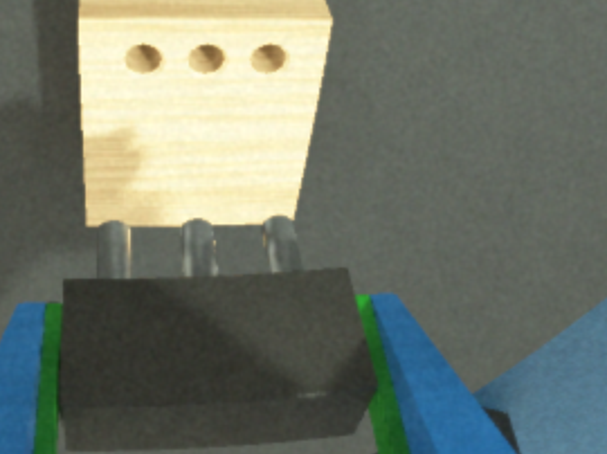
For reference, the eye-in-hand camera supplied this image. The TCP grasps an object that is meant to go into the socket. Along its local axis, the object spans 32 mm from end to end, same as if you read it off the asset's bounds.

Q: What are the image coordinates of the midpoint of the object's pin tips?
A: (196, 228)
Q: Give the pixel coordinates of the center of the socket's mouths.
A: (206, 61)
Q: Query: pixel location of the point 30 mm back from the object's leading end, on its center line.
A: (216, 410)
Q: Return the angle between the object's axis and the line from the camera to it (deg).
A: 50°
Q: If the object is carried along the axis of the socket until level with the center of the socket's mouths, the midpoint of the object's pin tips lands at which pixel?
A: (180, 54)
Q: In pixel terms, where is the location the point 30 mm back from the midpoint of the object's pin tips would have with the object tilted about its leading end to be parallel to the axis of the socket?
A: (210, 409)
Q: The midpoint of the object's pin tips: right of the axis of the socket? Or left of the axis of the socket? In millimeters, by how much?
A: left, 5 mm
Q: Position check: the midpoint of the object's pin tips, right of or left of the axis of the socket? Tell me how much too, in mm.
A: left, 5 mm
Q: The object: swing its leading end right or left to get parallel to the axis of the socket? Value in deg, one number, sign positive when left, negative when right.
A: -1
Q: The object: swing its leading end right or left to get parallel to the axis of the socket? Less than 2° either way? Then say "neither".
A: neither
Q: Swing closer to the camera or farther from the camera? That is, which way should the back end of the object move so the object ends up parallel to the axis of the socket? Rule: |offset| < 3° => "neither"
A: neither
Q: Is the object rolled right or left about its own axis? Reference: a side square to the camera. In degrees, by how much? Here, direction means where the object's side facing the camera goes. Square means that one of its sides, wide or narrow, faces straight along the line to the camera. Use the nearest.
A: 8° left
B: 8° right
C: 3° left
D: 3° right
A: B
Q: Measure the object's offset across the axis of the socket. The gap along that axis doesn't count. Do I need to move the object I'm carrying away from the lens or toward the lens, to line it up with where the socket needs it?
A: I need to move it away from the lens.
